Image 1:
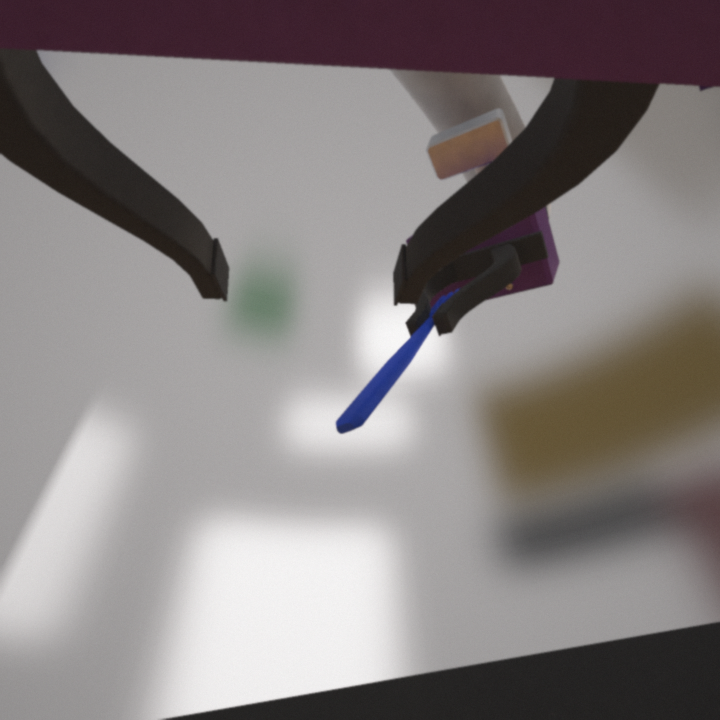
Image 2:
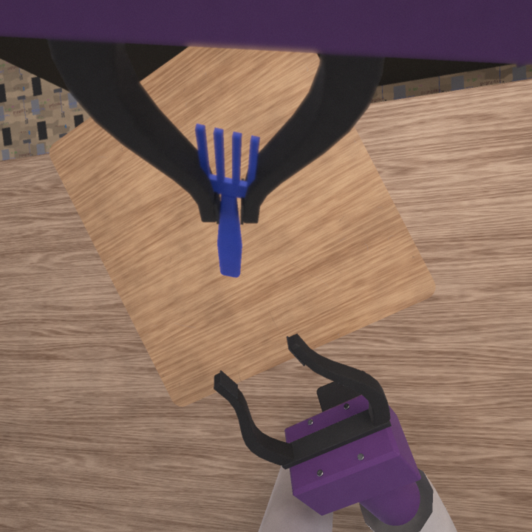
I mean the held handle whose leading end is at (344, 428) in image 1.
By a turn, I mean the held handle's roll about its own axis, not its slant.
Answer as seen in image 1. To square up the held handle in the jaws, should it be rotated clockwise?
Yes
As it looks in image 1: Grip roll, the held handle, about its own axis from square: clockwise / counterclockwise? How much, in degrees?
11° counterclockwise
